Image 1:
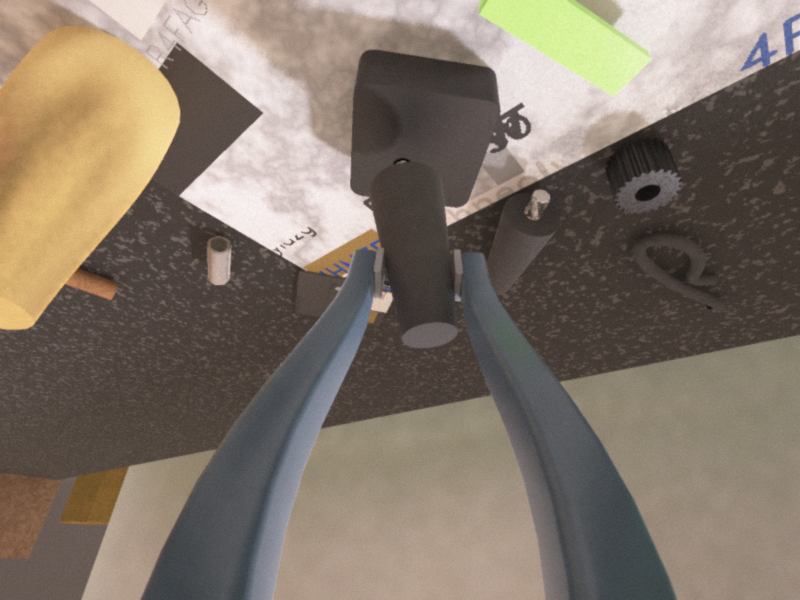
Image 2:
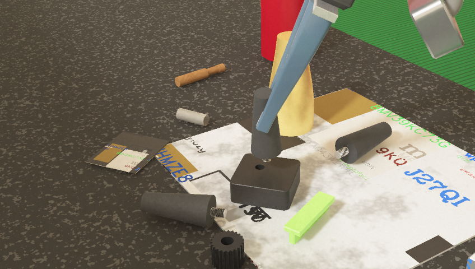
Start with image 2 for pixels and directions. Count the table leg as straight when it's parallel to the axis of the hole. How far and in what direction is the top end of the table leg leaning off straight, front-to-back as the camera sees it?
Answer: 8.9° toward the camera
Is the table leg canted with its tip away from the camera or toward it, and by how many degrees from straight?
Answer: Tip away from the camera, 8.9°
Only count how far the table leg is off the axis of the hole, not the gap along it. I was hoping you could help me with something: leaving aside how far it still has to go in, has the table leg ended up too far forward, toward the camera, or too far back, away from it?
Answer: forward
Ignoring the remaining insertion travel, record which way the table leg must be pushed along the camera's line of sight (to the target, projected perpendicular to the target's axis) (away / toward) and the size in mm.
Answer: Away, 0.9 mm
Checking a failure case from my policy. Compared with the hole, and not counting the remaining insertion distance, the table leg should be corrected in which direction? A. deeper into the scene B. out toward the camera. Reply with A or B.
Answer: A
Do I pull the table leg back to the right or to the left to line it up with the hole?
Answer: left
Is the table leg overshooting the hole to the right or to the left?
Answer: right
